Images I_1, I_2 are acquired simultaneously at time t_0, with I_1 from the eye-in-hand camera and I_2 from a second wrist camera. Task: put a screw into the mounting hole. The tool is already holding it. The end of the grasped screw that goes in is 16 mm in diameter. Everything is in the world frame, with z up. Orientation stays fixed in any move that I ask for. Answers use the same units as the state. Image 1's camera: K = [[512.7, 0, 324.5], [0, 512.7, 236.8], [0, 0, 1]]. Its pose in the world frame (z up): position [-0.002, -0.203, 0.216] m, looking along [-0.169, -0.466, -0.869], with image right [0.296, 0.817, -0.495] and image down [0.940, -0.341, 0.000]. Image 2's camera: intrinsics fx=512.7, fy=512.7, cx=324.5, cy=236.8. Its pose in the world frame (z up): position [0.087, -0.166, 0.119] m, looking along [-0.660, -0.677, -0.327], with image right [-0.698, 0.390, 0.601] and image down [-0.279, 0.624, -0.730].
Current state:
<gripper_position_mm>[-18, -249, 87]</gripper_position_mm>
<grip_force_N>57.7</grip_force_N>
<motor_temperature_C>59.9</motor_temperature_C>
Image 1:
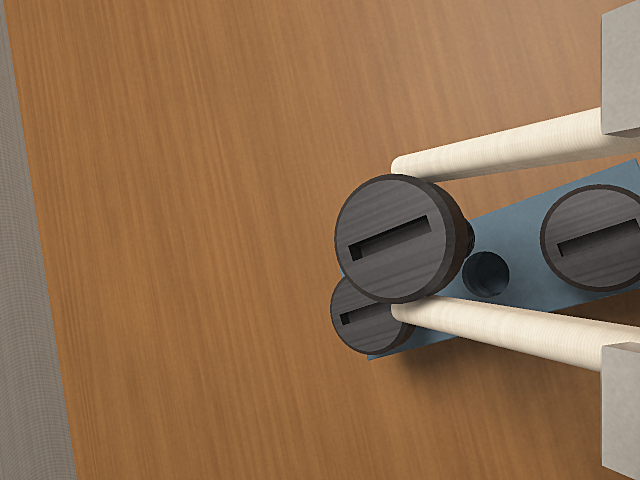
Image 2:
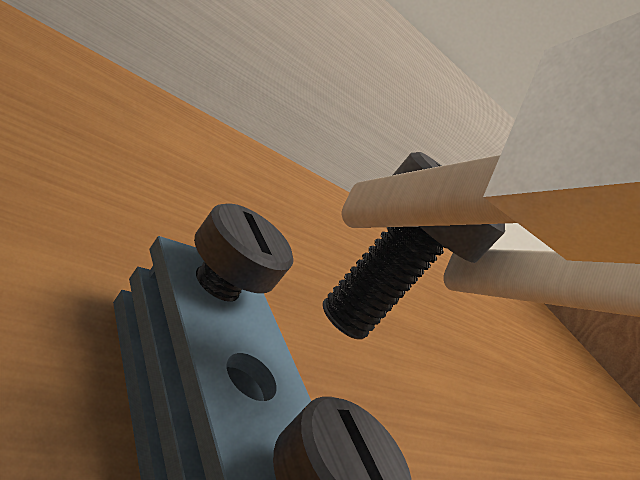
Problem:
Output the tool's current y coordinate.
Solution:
-249 mm

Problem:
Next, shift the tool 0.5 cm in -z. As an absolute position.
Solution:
[-18, -249, 82]

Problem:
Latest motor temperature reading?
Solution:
59.9 C
